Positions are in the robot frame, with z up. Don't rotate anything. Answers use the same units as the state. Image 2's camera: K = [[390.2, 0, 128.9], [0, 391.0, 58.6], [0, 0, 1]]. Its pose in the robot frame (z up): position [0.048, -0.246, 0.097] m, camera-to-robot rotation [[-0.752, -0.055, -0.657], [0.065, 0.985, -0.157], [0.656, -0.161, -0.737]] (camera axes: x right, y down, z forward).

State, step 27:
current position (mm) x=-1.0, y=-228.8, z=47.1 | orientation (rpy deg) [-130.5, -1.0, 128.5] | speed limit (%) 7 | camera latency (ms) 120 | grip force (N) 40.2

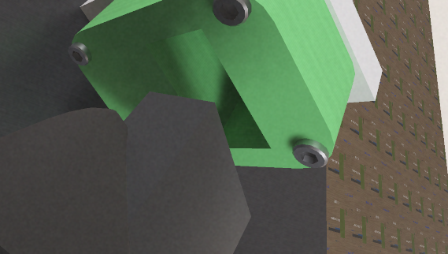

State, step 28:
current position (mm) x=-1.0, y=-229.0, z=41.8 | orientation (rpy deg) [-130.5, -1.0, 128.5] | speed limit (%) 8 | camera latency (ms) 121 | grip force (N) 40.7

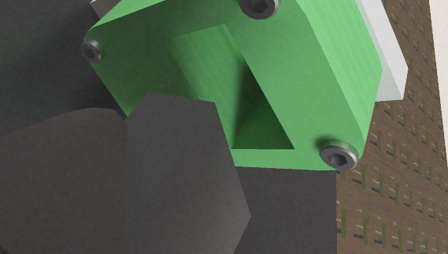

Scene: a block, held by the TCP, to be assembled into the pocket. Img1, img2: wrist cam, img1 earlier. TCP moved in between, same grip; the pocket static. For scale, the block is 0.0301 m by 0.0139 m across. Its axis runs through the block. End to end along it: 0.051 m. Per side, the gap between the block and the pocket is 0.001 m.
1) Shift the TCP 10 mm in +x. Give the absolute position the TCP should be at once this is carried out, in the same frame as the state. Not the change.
x=9.0, y=-229.0, z=41.8

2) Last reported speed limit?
8%

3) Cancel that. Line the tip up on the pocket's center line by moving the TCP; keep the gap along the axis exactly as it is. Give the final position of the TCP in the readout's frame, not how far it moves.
x=1.2, y=-231.6, z=43.2
